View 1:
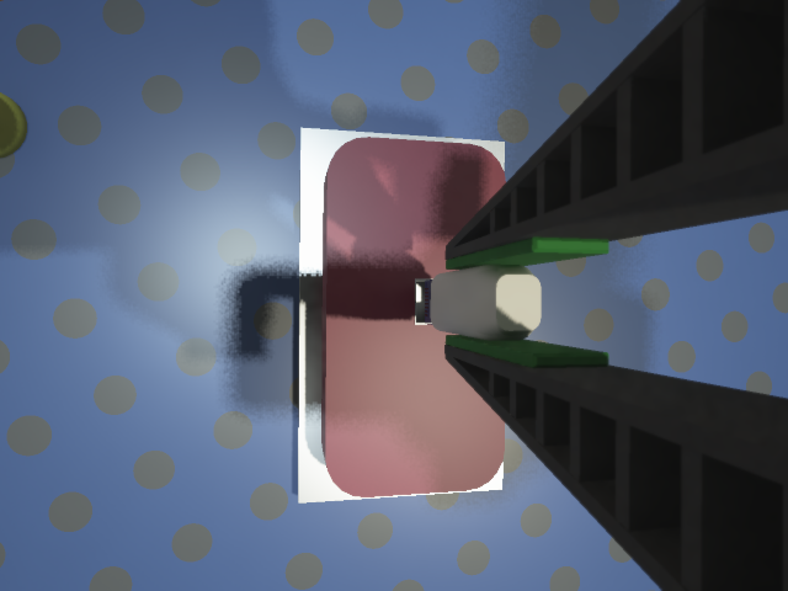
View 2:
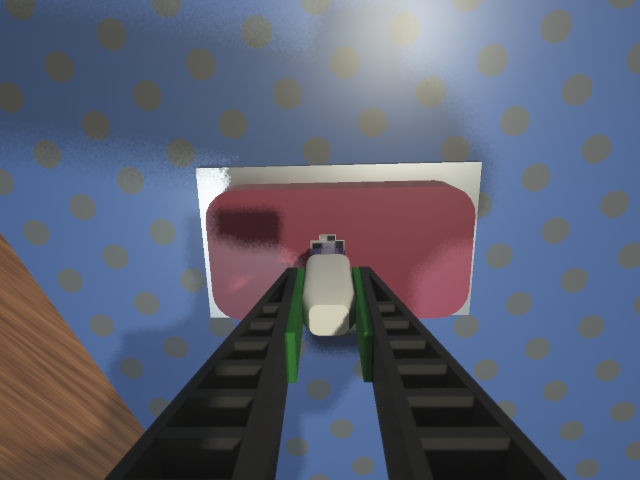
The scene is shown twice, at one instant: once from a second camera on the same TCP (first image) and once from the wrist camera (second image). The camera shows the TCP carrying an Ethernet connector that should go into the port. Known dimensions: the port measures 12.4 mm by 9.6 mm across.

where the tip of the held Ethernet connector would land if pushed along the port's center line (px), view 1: (428, 302)
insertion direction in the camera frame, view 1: [-0.19, 0.00, 0.98]
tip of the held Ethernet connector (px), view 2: (328, 256)
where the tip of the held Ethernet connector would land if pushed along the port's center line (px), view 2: (327, 250)
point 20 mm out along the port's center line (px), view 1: (450, 301)
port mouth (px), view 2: (327, 250)
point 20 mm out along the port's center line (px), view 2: (327, 267)
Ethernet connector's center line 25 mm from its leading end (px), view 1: (467, 302)
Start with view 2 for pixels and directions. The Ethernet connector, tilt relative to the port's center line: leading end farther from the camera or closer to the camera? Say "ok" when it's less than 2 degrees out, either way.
ok
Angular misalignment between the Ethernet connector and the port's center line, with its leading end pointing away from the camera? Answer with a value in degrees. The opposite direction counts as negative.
0
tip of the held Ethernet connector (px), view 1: (436, 302)
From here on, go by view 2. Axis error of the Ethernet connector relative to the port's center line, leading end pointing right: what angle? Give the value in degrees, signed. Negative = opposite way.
0
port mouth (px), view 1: (428, 301)
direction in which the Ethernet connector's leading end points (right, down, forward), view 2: [0.03, -0.28, 0.96]
